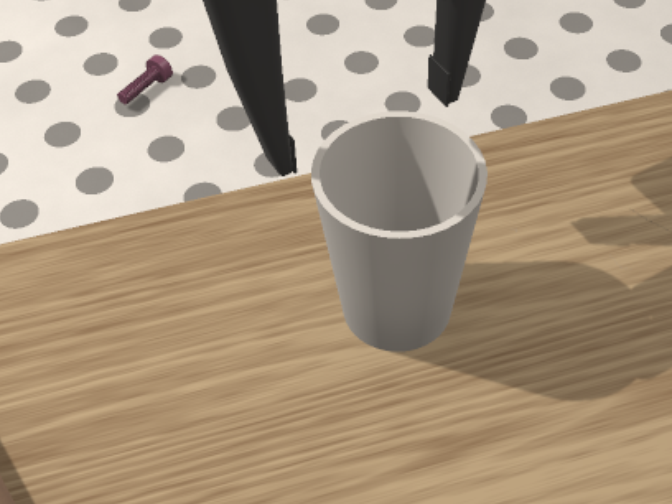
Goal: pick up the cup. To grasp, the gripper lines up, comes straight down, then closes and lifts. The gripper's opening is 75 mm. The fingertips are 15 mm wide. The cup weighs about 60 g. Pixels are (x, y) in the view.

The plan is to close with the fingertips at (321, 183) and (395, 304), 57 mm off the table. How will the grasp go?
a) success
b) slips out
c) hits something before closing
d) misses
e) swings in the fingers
a
